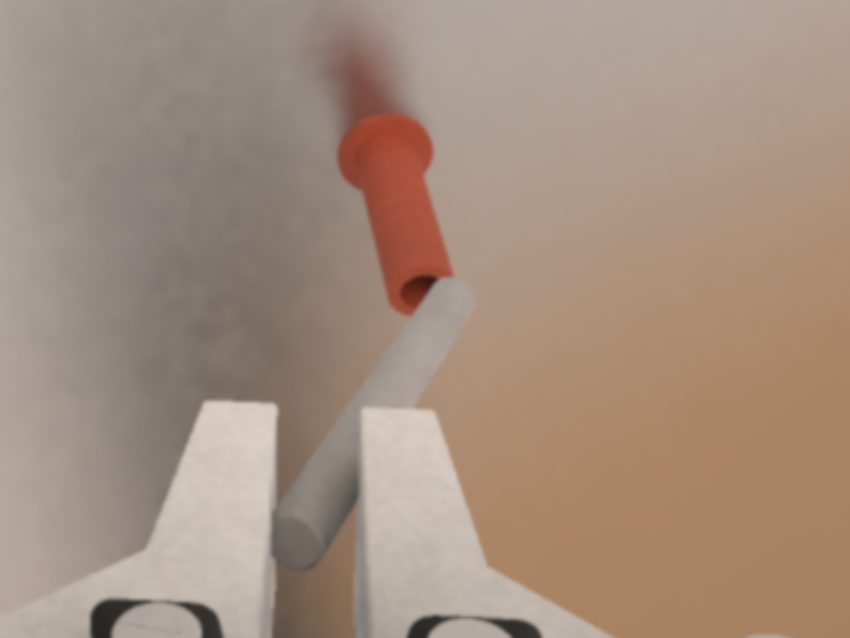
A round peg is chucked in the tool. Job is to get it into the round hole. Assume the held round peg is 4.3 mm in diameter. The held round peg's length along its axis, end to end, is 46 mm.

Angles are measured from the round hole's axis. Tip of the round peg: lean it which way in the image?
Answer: Left
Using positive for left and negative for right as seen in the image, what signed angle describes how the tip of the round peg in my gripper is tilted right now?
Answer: -19°
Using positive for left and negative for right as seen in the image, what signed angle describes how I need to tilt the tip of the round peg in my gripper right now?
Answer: 19°
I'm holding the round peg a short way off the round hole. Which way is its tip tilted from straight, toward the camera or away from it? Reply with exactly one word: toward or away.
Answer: away
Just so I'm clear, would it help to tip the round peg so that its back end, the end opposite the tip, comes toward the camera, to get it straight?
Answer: No
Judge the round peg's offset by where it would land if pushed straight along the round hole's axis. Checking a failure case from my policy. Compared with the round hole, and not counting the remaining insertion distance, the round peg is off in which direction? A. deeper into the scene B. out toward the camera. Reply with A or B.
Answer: B
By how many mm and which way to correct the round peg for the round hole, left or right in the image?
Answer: 3 mm left
